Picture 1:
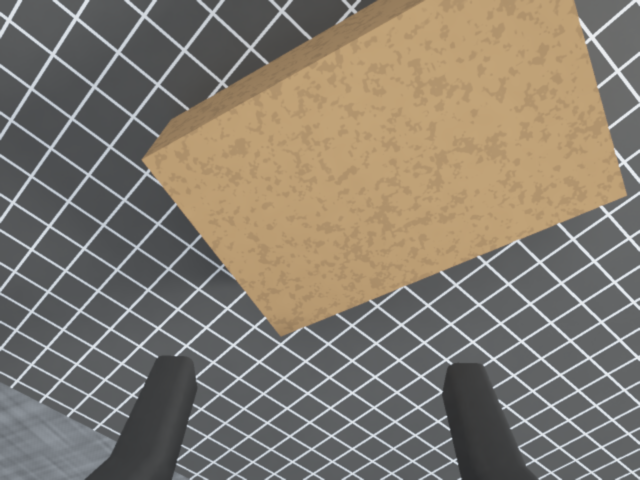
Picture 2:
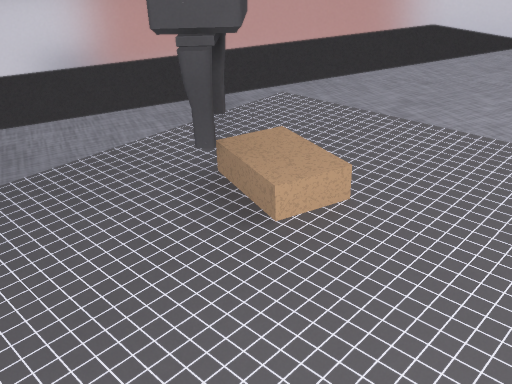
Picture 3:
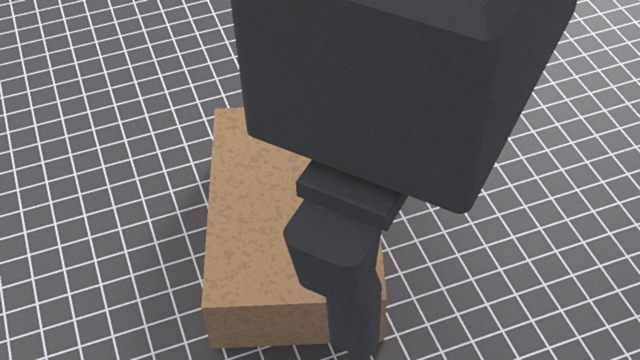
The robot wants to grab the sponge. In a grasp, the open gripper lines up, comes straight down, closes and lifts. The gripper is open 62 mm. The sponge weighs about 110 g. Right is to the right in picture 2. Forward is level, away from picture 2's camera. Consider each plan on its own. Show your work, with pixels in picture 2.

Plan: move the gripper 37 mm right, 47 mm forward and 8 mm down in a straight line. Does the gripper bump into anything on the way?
Path of the gripper's tip: [212, 127] to [262, 115]
Height above the table: 39 mm to 32 mm
Nothing is in the way.
Answer: No

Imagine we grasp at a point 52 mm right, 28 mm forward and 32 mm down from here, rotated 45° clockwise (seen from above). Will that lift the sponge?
Open fingertips: [252, 163] and [307, 141]
Their height above the table: 7 mm
Way in: a finger hits the sponge at [244, 139].
Answer: No.
